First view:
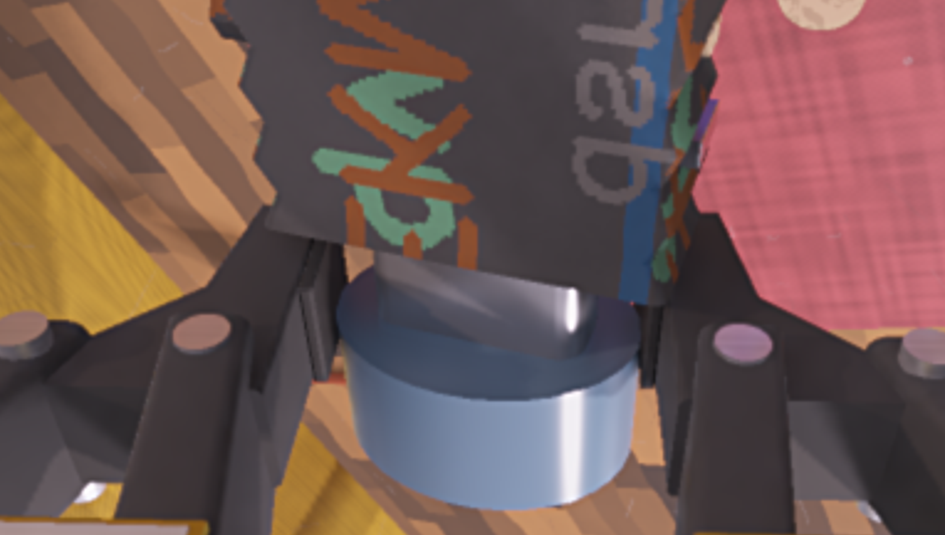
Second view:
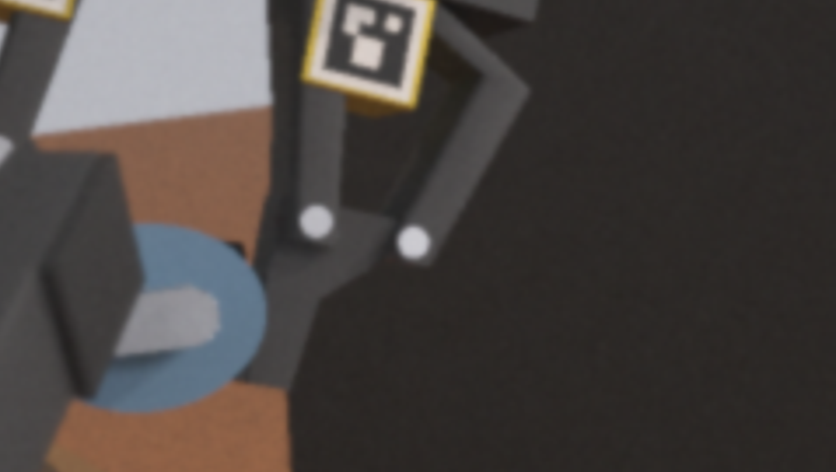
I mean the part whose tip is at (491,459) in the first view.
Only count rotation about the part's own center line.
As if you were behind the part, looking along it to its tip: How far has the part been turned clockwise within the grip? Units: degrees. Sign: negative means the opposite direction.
17
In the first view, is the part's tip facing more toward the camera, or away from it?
away
